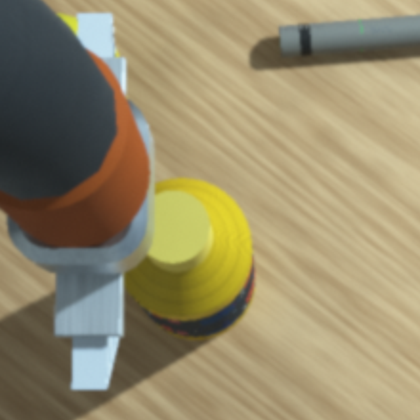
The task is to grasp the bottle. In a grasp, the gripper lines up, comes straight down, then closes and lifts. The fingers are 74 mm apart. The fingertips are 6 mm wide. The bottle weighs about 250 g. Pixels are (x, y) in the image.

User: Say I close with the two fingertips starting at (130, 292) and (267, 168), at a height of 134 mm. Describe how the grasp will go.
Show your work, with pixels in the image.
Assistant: Way in: clear.
The fingers overlap it by 27 mm from their tips.
Width at the pads: 31 mm
Once gripped, the pads press on it about 25° from head-on.
Weight: about 250 g
Center of mass: (188, 262), 3 mm horizontally from the middle of where it's gripped
The pads can hold that.
Answer: It's held firmly, and lifts cleanly.
